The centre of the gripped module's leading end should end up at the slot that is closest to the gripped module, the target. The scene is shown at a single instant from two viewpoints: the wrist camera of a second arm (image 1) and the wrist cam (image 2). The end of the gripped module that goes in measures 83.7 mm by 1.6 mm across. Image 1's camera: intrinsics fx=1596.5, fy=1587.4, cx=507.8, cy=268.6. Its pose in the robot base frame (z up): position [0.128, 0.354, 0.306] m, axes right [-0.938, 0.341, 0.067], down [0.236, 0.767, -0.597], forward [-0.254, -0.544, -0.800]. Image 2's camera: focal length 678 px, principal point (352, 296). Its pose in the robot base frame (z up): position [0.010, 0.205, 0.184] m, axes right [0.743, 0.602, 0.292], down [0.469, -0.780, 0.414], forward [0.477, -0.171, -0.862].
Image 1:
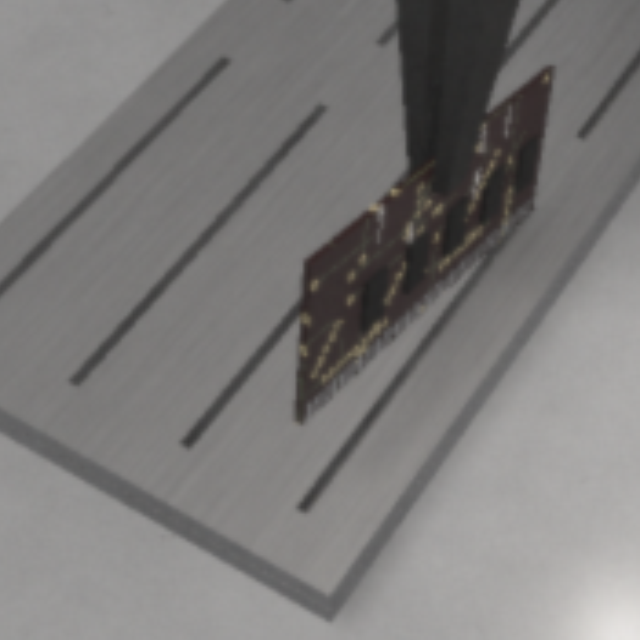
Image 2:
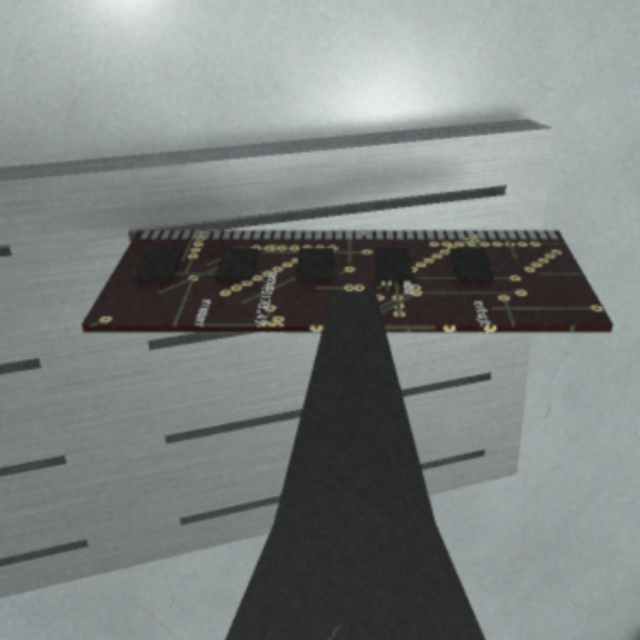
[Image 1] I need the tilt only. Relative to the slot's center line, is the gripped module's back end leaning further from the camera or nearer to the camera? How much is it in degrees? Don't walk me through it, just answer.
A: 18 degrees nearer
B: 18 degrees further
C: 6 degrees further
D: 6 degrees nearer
B
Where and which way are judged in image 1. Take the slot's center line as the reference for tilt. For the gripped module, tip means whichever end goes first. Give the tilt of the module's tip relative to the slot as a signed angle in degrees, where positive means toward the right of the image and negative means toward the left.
-3°
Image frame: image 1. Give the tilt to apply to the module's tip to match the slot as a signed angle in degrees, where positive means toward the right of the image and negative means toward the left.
+3°
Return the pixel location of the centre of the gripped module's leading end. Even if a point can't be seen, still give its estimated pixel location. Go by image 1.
(425, 305)
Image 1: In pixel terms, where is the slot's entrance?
(424, 346)
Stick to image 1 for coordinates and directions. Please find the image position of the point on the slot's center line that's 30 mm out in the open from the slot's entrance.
(428, 253)
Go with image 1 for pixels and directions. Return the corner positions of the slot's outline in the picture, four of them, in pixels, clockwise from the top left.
(522, 205), (533, 210), (310, 510), (299, 503)
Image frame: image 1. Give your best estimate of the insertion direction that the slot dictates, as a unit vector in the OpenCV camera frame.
[-0.07, 0.60, 0.80]
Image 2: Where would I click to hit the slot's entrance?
(331, 211)
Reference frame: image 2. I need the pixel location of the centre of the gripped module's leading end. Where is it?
(348, 232)
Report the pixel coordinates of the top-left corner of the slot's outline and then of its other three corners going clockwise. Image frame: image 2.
(133, 229), (501, 185), (500, 195), (135, 240)
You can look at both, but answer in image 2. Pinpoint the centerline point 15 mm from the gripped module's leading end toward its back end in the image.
(348, 270)
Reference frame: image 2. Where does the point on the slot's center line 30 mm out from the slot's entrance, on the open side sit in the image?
(375, 262)
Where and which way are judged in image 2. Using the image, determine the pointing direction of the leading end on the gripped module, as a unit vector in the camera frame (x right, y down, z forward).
[0.00, -0.53, 0.85]
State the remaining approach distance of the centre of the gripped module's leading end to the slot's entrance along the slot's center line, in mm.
14 mm
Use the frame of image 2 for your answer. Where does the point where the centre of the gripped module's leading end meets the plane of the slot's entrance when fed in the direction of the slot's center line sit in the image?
(330, 212)
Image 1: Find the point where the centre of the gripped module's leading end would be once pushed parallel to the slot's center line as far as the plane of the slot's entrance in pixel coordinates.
(424, 345)
